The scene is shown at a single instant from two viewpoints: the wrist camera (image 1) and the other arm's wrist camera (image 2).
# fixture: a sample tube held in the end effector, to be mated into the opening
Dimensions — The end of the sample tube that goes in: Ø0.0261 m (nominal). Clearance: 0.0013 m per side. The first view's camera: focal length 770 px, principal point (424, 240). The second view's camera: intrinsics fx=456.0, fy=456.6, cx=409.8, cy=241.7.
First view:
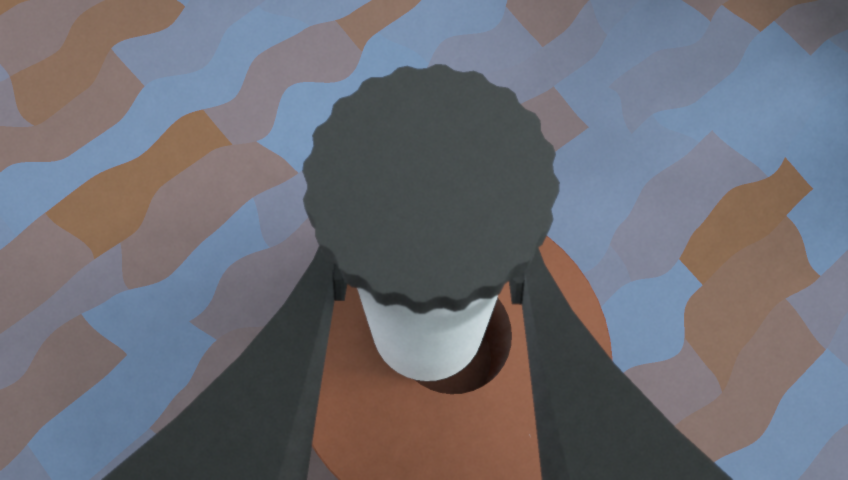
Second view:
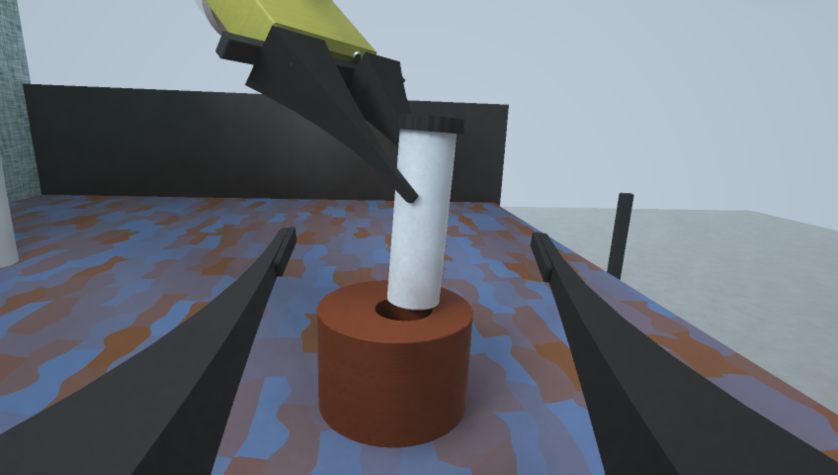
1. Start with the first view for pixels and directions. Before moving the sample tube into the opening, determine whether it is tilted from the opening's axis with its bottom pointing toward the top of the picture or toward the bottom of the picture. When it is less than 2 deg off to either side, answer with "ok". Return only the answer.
ok
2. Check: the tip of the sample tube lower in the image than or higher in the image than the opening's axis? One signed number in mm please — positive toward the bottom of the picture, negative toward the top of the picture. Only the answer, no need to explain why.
-1.3
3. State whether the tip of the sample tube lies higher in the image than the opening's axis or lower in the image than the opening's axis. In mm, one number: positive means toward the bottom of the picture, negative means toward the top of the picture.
-1.3
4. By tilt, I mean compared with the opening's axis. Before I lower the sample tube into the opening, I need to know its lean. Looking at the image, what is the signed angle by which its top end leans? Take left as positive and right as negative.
3°
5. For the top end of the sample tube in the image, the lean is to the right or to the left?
left
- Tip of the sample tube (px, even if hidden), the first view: (427, 326)
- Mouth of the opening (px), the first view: (452, 333)
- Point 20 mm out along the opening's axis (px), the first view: (459, 317)
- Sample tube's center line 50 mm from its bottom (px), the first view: (428, 265)
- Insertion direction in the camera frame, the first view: [-0.04, 0.29, 0.96]
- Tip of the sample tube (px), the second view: (412, 301)
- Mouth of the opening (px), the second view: (403, 308)
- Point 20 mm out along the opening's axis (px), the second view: (404, 270)
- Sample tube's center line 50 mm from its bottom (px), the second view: (421, 202)
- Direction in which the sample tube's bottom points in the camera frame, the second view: [-0.08, 0.97, 0.24]
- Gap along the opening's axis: 2.4 mm
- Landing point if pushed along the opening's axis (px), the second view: (412, 305)
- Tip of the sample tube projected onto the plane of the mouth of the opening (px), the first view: (427, 327)
